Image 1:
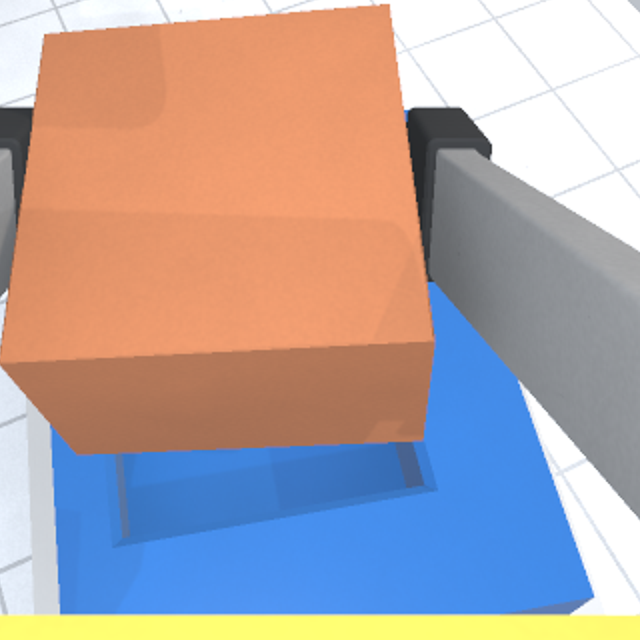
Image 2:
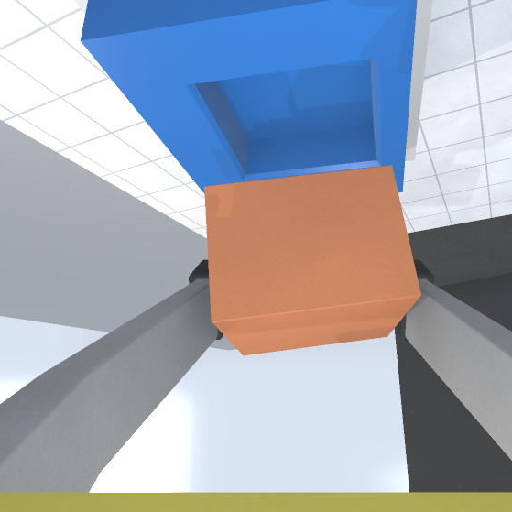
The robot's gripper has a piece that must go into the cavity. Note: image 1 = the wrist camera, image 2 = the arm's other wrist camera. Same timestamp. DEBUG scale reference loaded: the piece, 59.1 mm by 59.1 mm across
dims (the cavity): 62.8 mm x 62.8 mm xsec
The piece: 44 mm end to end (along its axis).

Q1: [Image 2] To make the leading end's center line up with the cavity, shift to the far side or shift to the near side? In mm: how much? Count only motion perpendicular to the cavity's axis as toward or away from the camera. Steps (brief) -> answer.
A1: Image 2: leading end at (301, 217), cavity at (298, 131)
Image 1: leading end at (244, 289), cavity at (248, 362)
Let g be the gap along the axis, d the offset away from image 2's camera, and s the offset to the right in image 2
s ≈ 0.5 mm
In image 2 it looks 30.9 mm out along the axis: 0.81 g + 0.59 d = 30.9
In image 1 it looks 13.4 mm out along the axis: 0.38 g + 0.93 d + 0.02 s = 13.4
Solving: g = 39.4 mm, d = -1.7 mm
Final answer: Far side, 1.7 mm
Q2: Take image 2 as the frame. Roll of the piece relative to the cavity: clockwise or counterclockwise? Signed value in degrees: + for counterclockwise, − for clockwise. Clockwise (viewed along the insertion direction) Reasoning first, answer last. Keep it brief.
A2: Across its leading end, its midline runs from (222, 226) to (378, 208)
Matched to the cavity, that would run from (225, 231) to (379, 202)
So it's rolled about 9° clockwise
Final answer: -9
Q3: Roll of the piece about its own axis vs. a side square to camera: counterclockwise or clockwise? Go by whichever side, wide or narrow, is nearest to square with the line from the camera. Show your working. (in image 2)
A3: Across its leading end, its midline runs from (222, 226) to (378, 208)
Square to the camera, that would run from (223, 227) to (378, 206)
So it's rolled about 2° clockwise
Final answer: Clockwise
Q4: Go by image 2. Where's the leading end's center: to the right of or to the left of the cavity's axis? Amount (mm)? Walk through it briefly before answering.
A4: Leading end at (301, 217), cavity at (298, 131)
Gap along the axis ≈ 39.6 mm
Pushed straight in, it lands at (299, 128)
Its miss has a component of 1.2 px right
Scale that way ≈ 2.46 px/mm
Offset = 1.2 / 2.46 = 0.5 mm
Final answer: Right, 0.5 mm
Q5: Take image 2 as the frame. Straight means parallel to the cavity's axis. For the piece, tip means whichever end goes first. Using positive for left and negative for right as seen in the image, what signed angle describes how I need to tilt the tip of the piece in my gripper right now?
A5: -6°
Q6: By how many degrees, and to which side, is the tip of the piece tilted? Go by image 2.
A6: 6° to the left
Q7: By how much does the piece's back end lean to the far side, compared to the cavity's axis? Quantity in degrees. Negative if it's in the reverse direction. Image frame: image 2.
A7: -1
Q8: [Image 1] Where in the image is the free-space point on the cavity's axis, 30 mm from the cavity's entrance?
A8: (247, 303)
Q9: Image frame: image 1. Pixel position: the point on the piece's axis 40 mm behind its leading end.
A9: (215, 177)
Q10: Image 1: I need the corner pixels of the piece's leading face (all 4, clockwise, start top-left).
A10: (101, 167), (387, 146), (423, 441), (77, 455)
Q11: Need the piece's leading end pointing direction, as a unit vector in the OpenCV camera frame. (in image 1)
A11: [0.13, 0.58, 0.81]
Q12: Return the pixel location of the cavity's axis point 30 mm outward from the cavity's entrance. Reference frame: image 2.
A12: (299, 196)
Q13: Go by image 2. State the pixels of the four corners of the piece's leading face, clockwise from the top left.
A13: (204, 185), (391, 164), (369, 239), (235, 255)
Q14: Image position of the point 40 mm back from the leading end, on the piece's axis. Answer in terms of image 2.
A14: (315, 321)
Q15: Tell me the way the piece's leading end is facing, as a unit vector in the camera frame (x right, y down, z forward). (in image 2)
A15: [-0.13, -0.93, 0.35]
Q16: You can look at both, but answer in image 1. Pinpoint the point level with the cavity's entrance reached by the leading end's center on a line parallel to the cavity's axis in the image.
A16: (246, 370)
